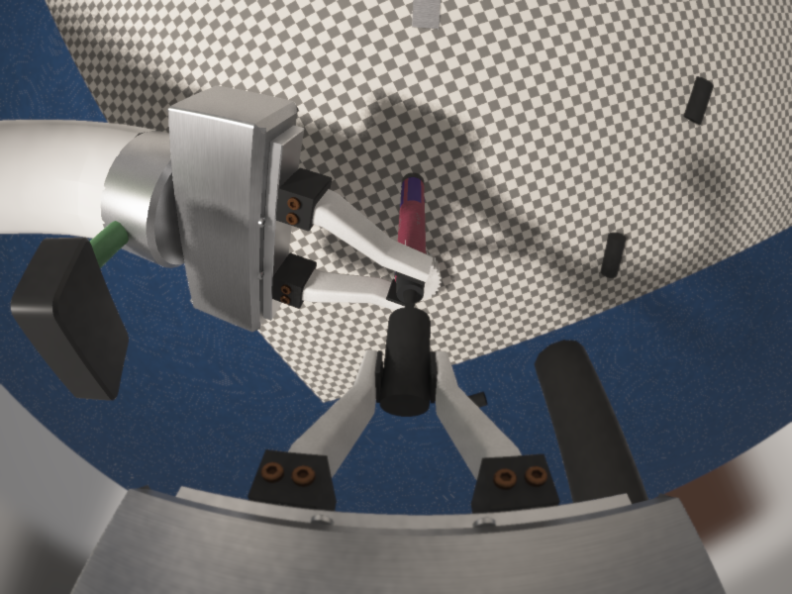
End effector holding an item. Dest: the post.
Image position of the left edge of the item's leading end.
(388, 319)
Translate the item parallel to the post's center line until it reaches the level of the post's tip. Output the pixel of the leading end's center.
(410, 300)
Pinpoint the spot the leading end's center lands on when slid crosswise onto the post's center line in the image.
(409, 325)
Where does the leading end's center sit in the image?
(409, 320)
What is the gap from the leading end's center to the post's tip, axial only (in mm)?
12
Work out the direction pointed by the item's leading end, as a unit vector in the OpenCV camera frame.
[0.07, -0.72, 0.69]
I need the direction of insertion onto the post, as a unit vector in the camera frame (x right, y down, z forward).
[0.05, -0.72, 0.69]
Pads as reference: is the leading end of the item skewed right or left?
Right
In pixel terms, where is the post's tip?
(409, 305)
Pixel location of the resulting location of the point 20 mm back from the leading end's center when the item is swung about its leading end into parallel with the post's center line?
(408, 358)
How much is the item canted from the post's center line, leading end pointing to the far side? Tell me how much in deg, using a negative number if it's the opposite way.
0
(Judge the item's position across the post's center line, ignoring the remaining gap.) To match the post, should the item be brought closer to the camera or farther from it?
Farther
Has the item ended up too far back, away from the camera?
No
